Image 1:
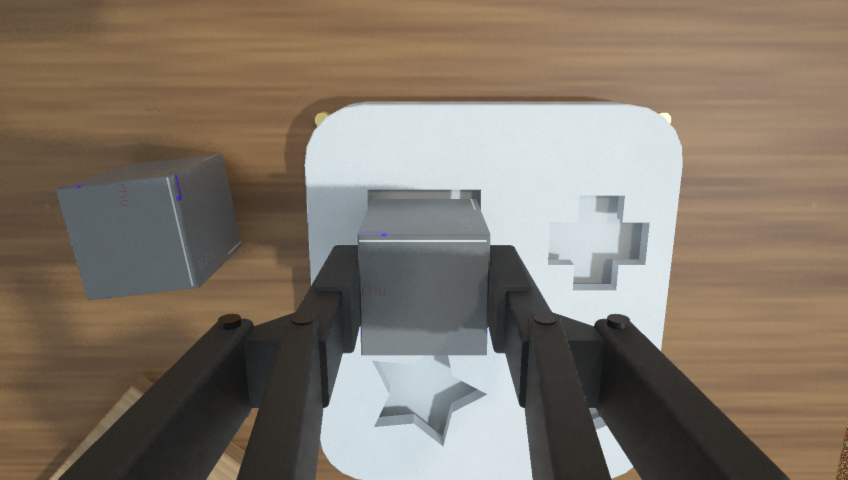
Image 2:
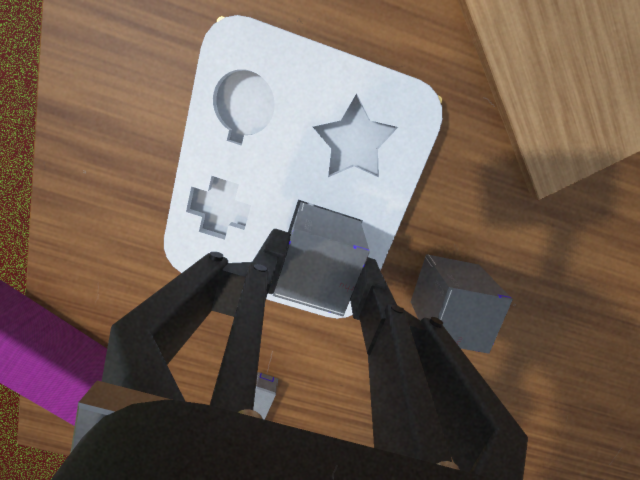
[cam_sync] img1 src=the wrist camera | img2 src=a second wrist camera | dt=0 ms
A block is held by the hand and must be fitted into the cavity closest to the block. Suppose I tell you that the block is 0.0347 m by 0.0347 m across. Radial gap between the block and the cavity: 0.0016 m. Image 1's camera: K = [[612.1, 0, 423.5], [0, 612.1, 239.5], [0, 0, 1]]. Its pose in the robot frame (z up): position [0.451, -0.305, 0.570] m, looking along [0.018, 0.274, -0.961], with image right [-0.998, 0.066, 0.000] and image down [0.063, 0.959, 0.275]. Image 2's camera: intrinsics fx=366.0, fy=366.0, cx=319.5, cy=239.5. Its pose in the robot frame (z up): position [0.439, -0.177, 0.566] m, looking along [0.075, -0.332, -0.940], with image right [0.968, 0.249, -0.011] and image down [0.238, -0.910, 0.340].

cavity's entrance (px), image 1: (424, 243)
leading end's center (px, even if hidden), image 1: (423, 249)
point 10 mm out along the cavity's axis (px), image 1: (424, 252)
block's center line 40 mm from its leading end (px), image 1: (424, 289)
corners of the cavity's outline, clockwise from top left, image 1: (367, 189), (481, 189), (478, 296), (370, 296)
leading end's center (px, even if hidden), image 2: (321, 239)
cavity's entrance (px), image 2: (320, 240)
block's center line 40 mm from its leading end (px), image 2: (320, 269)
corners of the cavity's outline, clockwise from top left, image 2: (298, 199), (363, 220), (340, 278), (279, 259)
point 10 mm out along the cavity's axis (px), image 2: (319, 246)
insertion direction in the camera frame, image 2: [0.01, -0.34, 0.94]
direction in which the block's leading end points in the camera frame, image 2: [0.01, -0.35, 0.94]
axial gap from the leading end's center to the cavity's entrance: 1.8 mm
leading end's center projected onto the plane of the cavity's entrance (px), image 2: (321, 238)
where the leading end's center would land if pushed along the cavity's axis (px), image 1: (423, 247)
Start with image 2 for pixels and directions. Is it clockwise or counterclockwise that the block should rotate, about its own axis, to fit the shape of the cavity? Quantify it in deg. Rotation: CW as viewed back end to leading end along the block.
0°
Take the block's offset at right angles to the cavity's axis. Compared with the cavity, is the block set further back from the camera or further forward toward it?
Further forward
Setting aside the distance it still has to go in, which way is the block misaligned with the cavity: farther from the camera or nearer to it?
Nearer
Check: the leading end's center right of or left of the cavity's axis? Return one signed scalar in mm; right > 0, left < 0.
0.5
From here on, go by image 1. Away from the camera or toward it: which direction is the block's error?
Away from the camera.
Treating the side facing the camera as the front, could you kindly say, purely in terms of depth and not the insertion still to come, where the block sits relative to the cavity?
Behind it
